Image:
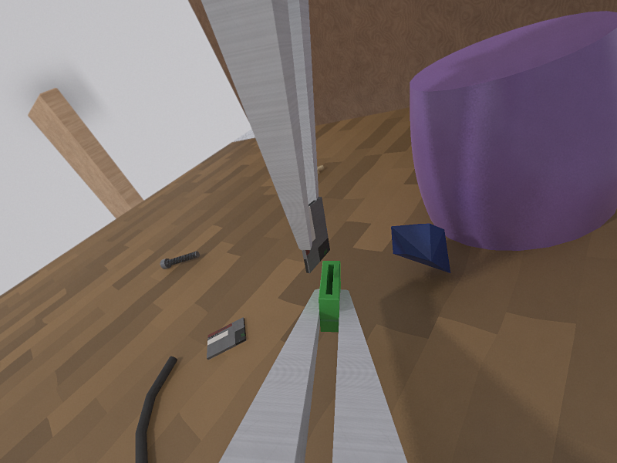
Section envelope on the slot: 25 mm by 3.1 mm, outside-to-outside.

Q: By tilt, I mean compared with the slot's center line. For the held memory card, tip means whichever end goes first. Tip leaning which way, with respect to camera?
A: Toward the camera.
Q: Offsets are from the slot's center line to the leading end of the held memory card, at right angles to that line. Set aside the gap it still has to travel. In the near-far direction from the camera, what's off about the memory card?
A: It's too far from the camera.
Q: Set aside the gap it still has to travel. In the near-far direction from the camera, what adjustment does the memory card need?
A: Move it nearer the camera.
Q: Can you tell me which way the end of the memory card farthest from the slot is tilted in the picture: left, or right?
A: Left
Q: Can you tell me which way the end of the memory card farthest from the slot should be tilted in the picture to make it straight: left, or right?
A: Right
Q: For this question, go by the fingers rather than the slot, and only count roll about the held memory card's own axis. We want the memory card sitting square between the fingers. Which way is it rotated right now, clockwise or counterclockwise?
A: Right now it's rotated clockwise, by 17°.
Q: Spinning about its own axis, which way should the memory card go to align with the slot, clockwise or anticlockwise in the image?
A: It should go anticlockwise.
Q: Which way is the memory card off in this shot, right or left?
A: It's off to the left.
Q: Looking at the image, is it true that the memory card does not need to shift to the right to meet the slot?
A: No
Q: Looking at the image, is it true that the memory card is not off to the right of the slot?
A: Yes
